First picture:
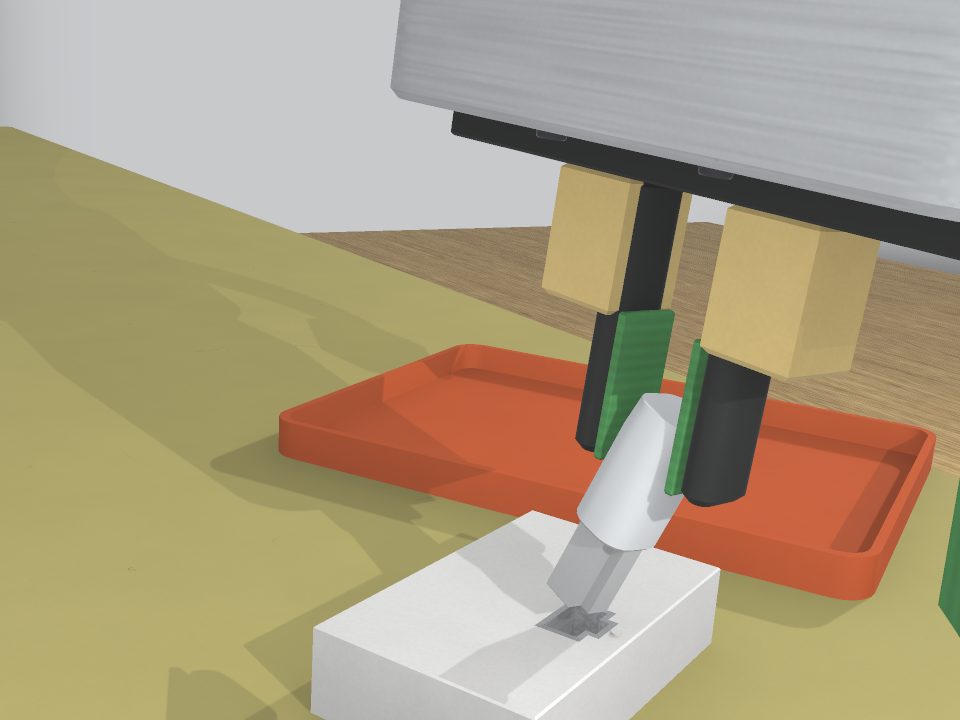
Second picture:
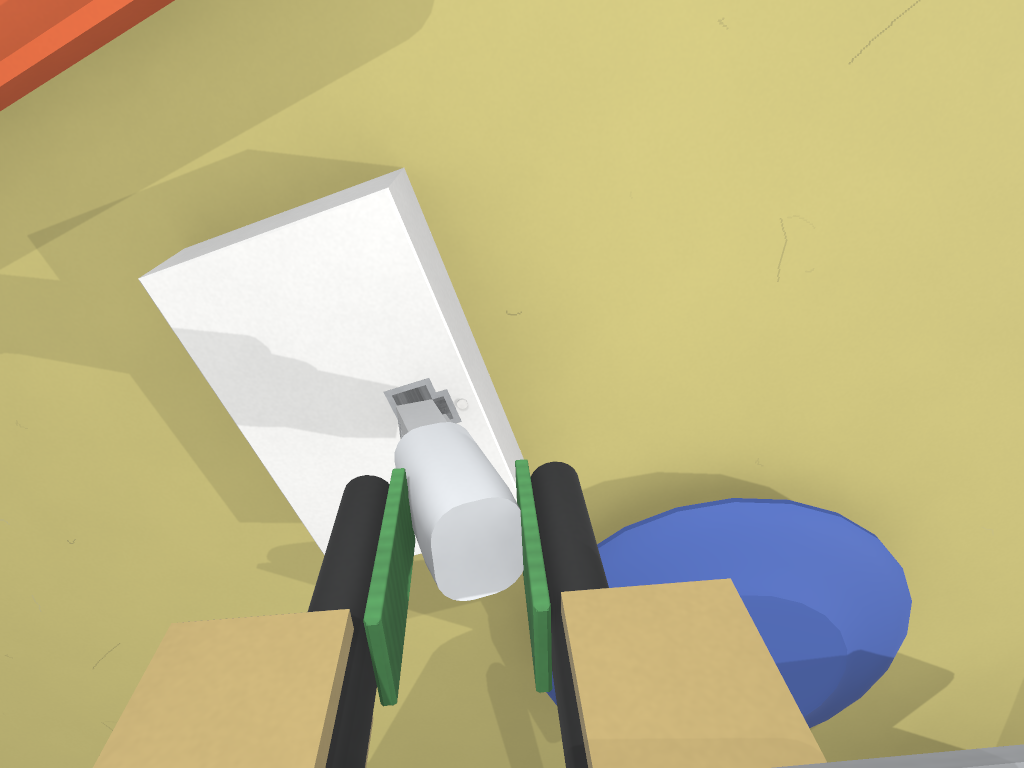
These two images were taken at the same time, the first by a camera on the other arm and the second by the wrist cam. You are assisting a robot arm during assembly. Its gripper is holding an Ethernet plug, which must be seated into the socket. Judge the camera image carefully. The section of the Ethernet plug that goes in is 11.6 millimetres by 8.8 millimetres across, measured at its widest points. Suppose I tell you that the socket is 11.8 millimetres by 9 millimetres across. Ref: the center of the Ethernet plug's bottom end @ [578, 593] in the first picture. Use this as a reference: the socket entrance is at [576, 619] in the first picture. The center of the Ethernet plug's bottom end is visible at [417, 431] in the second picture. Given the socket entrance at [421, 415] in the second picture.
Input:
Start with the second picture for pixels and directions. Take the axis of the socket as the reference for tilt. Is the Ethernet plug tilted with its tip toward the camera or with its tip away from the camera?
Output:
It's tilted 15.7° with its tip away from the camera.

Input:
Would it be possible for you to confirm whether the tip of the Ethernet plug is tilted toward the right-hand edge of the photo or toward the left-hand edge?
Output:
It is tilted toward the left-hand edge.

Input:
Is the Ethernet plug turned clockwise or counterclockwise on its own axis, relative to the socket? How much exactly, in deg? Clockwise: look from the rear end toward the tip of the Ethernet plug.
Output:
Clockwise, 16.6°

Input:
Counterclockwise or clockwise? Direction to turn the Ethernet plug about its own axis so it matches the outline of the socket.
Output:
Counterclockwise
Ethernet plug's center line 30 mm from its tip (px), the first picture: [653, 461]
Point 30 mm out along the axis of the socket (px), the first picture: [590, 466]
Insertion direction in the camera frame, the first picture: [-0.06, 0.97, 0.25]
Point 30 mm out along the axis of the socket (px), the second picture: [396, 524]
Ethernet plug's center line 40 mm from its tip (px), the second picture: [479, 548]
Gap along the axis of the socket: 5 mm
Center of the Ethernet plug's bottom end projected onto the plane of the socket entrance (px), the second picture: [421, 415]
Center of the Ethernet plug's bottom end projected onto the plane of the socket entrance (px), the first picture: [575, 619]
